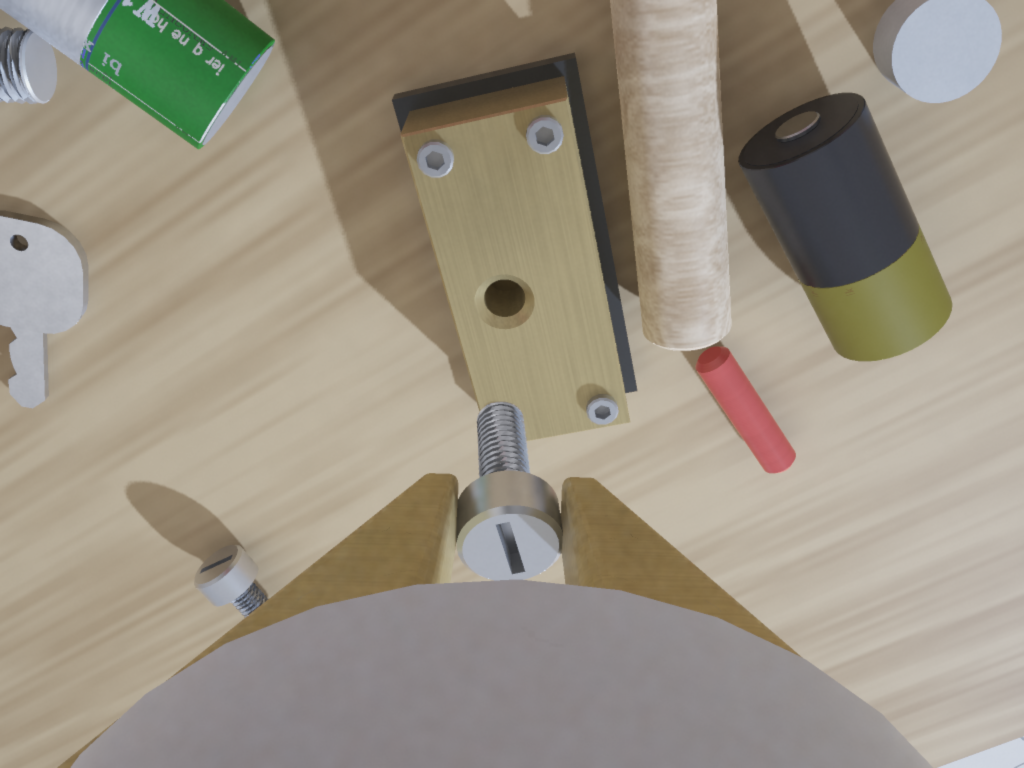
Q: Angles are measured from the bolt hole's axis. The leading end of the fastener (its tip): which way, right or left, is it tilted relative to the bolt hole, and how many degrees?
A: Left, 4°
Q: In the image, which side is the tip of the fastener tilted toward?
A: Left
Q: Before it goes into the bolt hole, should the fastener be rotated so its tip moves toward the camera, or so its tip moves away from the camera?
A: It should be rotated so its tip moves away from the camera.
